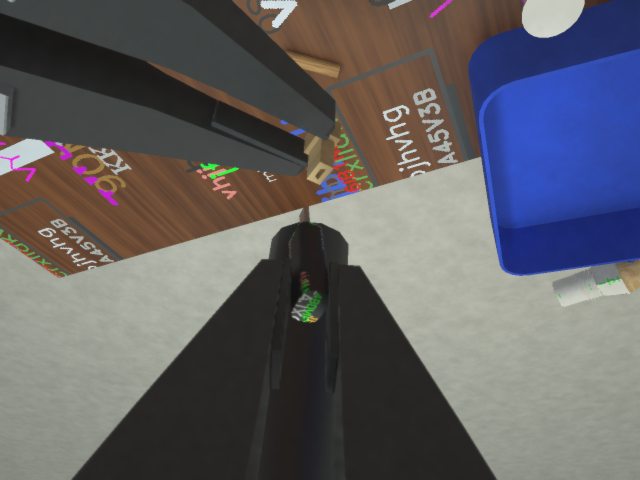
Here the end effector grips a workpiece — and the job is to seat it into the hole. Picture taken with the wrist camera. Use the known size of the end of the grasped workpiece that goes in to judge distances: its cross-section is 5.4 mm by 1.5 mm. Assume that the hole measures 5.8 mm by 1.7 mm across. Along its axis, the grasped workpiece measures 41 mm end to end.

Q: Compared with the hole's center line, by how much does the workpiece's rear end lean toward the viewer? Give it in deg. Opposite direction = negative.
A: 10

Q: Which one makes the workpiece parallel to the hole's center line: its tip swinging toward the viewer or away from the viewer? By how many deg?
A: 10° toward

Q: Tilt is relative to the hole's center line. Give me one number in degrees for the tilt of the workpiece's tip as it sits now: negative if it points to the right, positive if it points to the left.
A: +6°

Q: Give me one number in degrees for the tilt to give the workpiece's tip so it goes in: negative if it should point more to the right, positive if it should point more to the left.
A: -6°

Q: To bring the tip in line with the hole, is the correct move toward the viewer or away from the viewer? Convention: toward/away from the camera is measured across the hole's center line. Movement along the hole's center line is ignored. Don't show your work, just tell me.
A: toward

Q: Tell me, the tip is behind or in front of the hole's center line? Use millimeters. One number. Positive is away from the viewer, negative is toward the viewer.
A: 1.6

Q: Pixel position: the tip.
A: (303,211)

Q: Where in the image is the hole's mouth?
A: (319,173)

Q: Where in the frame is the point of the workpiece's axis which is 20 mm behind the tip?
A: (306,253)

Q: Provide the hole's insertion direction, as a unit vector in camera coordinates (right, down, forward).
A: [0.04, -0.79, 0.61]

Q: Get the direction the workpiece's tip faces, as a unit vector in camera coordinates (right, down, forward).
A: [-0.08, -0.67, 0.73]

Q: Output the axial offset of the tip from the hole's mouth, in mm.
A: 16.8

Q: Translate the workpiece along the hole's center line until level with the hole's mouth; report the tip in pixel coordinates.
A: (306,175)

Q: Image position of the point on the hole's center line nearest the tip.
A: (317,209)
